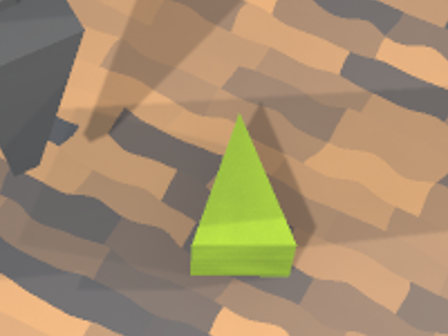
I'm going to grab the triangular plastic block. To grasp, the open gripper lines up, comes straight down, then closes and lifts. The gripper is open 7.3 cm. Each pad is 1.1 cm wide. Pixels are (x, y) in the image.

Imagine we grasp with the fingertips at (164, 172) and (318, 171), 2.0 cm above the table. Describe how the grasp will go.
It's held firmly, and lifts cleanly.
